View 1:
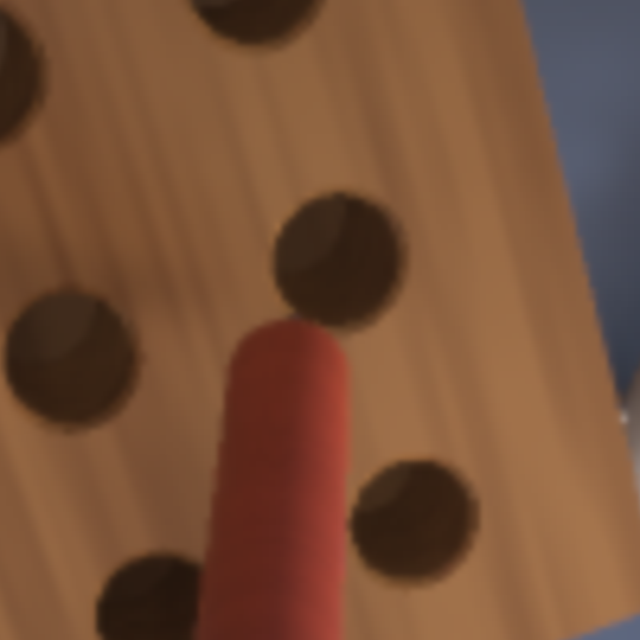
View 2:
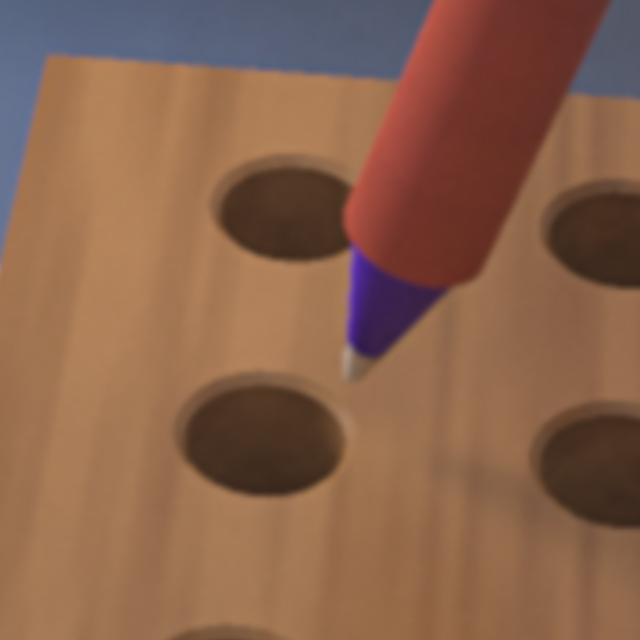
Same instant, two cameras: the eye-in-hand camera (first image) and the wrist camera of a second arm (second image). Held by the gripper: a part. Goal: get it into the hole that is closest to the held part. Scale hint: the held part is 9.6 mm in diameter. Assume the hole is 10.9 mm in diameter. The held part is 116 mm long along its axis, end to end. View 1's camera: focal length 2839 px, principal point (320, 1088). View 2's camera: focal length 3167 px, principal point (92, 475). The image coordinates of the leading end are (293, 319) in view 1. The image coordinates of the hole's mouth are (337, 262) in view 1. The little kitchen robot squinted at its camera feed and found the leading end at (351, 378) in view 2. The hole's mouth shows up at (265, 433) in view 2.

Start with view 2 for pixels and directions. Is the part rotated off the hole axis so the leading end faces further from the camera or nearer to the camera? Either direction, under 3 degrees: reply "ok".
ok
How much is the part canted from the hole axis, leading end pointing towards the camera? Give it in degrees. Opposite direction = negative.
2
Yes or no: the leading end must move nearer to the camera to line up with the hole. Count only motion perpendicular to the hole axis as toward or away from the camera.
yes
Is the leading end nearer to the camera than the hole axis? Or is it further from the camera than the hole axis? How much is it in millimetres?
2 mm further
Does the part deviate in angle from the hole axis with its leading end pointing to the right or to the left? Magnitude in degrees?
16 degrees left
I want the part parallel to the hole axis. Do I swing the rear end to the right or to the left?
left
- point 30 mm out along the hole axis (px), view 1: (431, 354)
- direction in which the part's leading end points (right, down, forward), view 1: [0.02, -0.59, 0.81]
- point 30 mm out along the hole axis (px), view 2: (282, 72)
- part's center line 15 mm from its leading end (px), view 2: (428, 208)
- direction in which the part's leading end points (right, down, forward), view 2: [-0.27, 0.69, 0.67]
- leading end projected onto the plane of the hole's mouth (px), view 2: (348, 419)
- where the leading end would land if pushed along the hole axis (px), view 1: (283, 308)
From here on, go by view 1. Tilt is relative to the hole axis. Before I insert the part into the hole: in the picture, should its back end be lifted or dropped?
Lifted
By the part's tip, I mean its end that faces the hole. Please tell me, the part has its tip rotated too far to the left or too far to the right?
Too far to the right.
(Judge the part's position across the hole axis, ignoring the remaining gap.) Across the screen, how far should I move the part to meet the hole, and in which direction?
5 mm to the right
